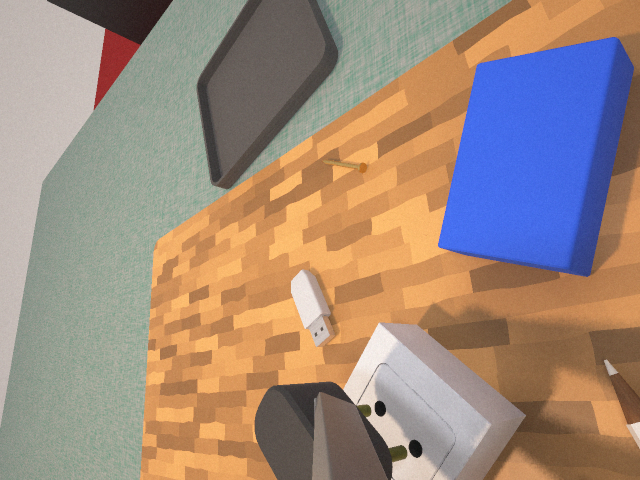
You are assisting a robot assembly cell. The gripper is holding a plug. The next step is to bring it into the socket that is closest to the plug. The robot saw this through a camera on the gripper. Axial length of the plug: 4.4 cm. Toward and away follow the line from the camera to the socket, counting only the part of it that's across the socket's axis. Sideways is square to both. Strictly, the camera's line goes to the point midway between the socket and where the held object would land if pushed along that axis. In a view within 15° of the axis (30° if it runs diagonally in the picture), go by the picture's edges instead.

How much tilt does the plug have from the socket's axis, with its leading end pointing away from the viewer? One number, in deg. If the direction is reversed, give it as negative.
0

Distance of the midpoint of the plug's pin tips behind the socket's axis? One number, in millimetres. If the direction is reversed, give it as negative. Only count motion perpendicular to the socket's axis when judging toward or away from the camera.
+0.4

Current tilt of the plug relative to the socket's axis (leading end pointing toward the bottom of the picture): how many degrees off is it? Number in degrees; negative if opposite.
0

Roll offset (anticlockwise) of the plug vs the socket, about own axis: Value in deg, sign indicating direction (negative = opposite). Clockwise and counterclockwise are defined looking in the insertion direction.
0

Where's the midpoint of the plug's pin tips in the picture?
[384, 430]

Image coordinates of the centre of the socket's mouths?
[396, 427]

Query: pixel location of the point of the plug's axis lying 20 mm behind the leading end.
[345, 438]

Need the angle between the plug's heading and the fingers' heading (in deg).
55

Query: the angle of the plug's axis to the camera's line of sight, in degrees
40

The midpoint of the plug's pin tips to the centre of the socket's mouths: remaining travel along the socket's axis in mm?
6.7 mm

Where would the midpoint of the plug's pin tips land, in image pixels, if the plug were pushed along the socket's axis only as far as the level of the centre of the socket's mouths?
[396, 427]

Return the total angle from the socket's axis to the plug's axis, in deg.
0
